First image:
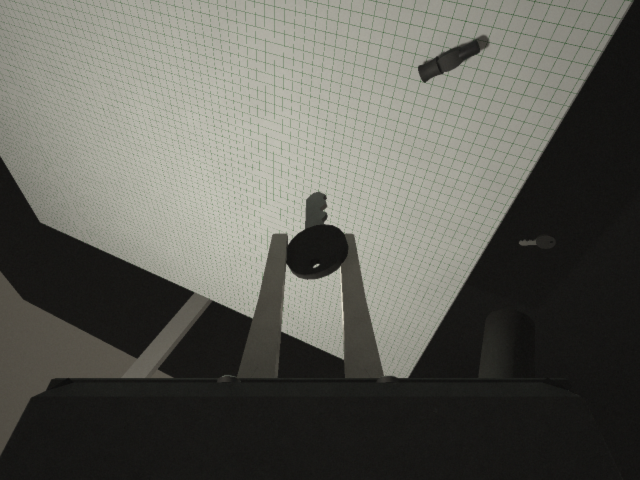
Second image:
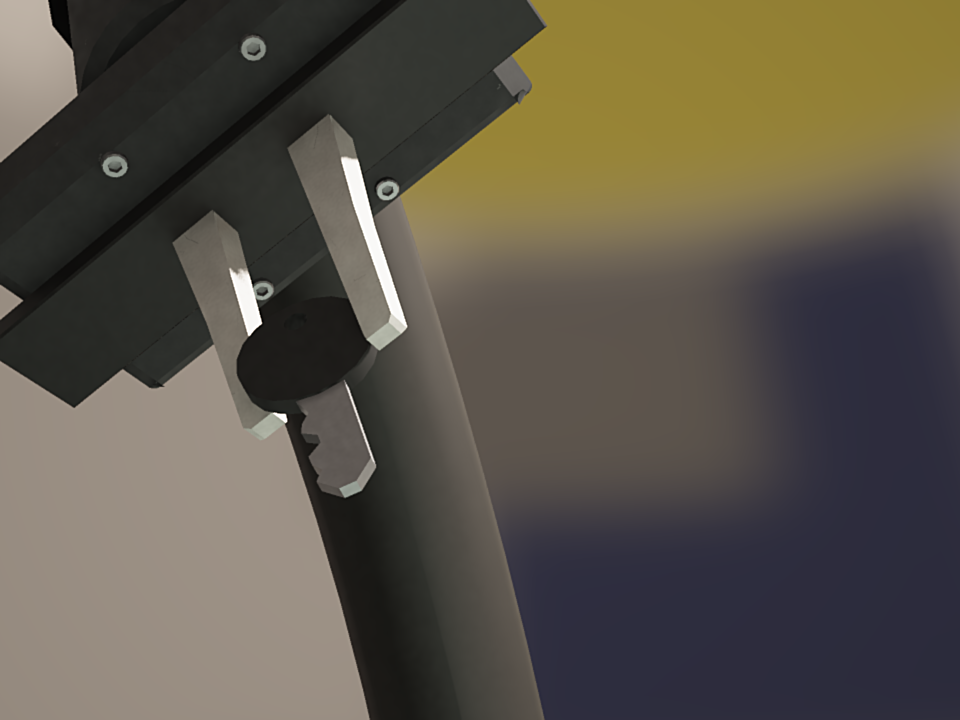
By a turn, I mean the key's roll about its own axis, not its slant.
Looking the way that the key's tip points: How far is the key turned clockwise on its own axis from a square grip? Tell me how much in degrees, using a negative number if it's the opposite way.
-18.2

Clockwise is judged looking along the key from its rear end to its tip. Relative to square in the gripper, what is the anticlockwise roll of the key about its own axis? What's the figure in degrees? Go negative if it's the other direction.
+18.2

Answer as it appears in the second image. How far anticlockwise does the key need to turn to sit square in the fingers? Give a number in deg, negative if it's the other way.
+18.2

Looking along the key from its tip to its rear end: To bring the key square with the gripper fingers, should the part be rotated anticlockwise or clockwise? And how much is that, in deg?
anticlockwise, 18.2°
